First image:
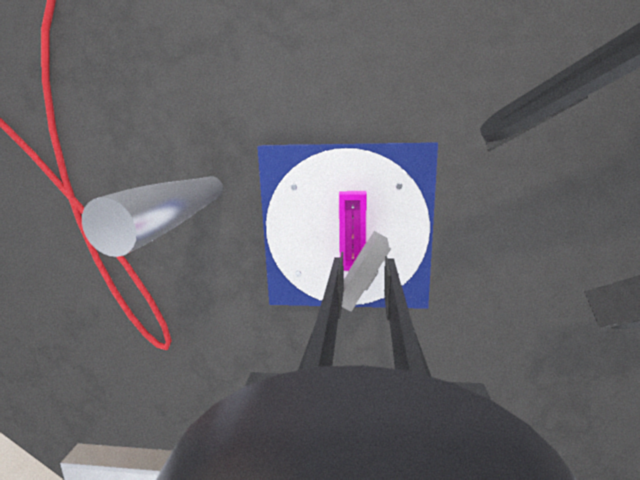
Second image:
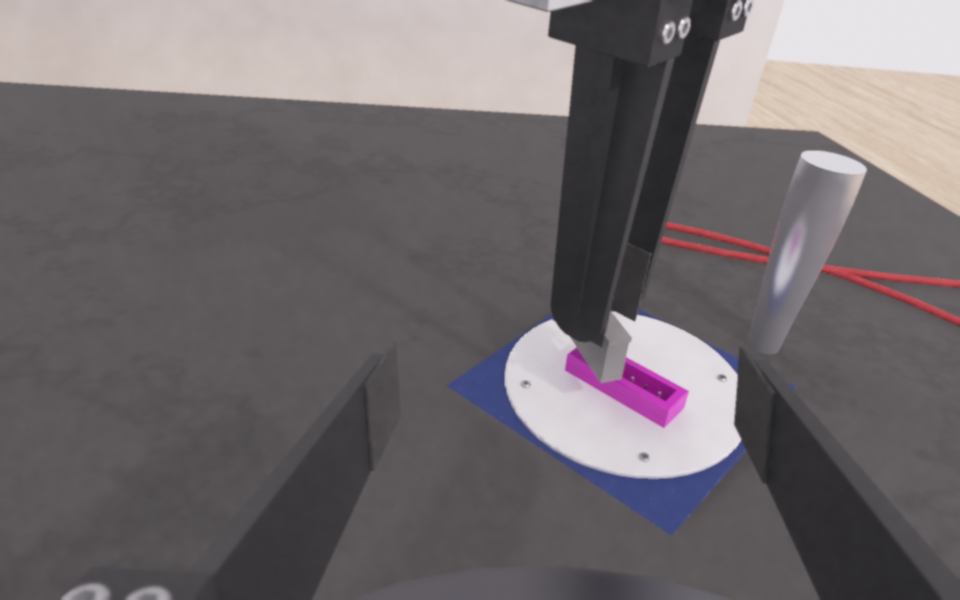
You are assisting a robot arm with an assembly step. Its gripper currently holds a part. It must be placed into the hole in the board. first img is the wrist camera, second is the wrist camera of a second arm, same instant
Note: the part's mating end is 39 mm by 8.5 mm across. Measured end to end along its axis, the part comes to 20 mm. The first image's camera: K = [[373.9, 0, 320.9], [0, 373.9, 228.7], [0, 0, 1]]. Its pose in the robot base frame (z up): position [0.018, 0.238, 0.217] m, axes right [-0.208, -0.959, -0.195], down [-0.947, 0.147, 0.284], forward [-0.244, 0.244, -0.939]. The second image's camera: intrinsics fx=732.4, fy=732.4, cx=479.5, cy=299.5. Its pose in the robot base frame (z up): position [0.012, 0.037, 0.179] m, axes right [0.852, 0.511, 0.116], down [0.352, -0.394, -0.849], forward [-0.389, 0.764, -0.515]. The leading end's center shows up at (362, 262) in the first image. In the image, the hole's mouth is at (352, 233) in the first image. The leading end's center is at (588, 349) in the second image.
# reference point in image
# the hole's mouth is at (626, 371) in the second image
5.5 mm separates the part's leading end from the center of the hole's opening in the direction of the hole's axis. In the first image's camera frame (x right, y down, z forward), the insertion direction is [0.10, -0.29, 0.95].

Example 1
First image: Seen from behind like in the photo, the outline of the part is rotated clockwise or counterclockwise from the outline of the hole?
clockwise
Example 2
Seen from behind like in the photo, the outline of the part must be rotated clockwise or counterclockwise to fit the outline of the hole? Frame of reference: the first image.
counterclockwise
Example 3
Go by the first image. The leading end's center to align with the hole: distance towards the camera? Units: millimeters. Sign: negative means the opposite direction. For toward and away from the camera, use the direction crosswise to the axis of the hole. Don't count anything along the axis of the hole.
+15.0
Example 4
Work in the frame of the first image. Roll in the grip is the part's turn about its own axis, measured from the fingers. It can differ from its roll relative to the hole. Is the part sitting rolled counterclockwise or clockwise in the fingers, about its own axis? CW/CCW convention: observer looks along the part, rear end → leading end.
clockwise
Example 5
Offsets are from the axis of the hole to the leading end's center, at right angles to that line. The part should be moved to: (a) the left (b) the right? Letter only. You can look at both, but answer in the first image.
a
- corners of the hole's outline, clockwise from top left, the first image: (344, 199), (360, 199), (360, 266), (345, 266)
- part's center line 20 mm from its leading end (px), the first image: (363, 277)
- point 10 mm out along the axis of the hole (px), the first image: (352, 239)
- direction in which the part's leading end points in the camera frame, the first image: [0.10, -0.29, 0.95]
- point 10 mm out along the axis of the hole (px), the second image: (631, 351)
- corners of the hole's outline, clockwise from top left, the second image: (579, 353), (591, 343), (677, 390), (665, 401)
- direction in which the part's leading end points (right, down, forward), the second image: [-0.05, 0.81, 0.58]
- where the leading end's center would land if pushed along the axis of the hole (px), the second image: (586, 360)
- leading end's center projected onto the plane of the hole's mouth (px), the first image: (362, 258)
